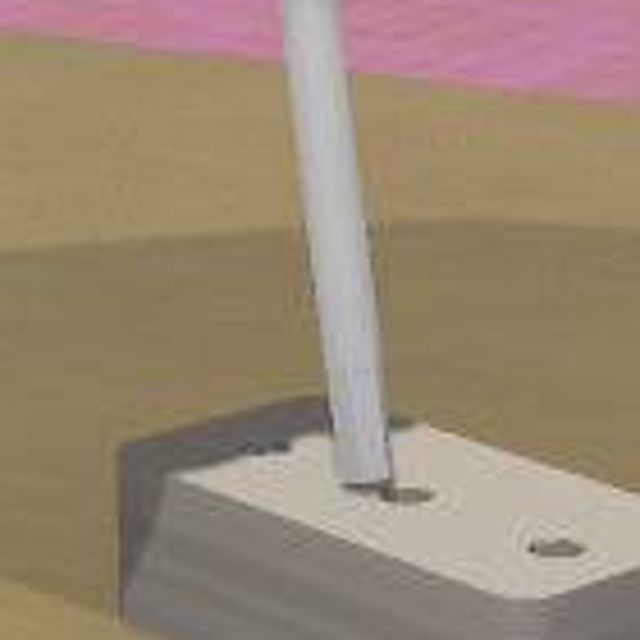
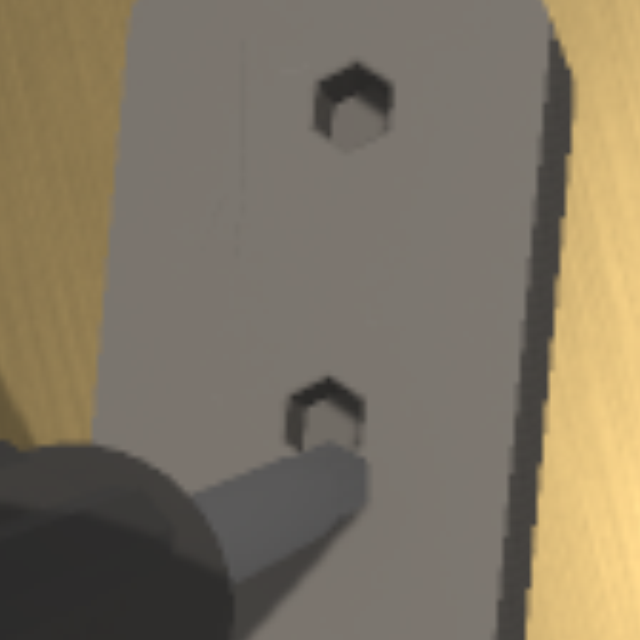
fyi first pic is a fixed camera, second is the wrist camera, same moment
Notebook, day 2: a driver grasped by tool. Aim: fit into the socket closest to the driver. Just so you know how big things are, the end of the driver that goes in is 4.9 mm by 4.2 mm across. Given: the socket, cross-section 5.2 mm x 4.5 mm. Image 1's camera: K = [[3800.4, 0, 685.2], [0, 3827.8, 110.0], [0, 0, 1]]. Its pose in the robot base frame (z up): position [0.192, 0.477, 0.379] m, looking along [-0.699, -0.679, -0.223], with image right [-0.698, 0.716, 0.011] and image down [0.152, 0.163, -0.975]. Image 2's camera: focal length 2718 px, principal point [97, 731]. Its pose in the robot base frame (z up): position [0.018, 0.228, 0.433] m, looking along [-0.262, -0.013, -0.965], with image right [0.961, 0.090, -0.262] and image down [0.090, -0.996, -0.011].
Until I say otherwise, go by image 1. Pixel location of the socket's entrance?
[406, 494]

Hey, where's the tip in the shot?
[368, 481]

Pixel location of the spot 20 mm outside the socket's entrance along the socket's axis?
[405, 266]

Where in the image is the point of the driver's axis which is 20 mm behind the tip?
[339, 248]

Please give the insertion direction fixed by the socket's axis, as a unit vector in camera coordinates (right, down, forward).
[-0.01, 0.97, 0.22]

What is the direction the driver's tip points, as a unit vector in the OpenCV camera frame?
[0.12, 0.99, 0.07]

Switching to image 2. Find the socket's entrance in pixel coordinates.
[323, 420]

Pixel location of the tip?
[333, 482]

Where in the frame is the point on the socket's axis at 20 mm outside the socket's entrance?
[253, 373]

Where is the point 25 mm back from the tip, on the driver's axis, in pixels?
[230, 531]

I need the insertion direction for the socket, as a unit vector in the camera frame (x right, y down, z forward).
[0.26, 0.01, 0.97]

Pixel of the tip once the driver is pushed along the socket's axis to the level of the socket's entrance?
[335, 483]

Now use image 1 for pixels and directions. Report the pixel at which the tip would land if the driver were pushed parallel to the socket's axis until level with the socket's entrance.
[368, 487]

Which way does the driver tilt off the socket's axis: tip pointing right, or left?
right

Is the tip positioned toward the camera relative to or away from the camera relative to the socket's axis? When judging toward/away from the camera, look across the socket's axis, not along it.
away

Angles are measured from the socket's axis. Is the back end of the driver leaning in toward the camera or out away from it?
away

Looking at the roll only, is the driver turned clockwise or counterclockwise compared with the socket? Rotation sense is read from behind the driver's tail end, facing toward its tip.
counterclockwise

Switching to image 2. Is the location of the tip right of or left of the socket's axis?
right

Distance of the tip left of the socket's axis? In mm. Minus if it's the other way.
-0.7
